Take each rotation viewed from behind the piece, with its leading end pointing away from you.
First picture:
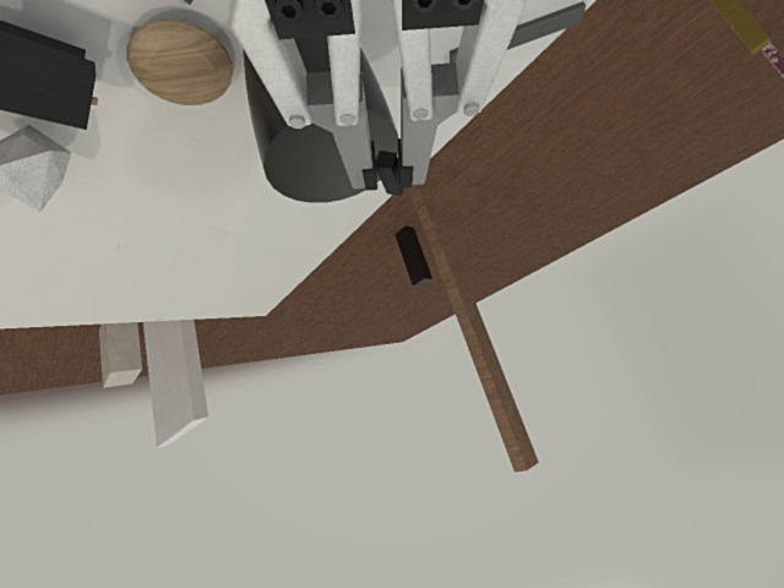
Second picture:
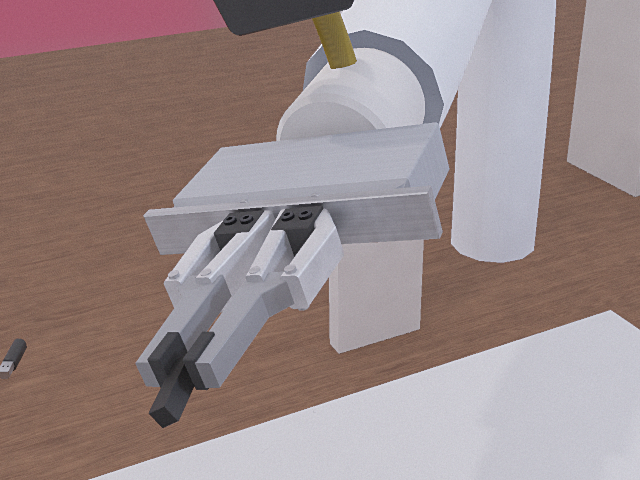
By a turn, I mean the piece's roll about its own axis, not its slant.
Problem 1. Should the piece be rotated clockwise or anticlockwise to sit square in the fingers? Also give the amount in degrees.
Anticlockwise, 20.0°
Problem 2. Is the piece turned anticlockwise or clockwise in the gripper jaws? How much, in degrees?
Clockwise, 20.0°
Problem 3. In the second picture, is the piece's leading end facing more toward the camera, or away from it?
Toward
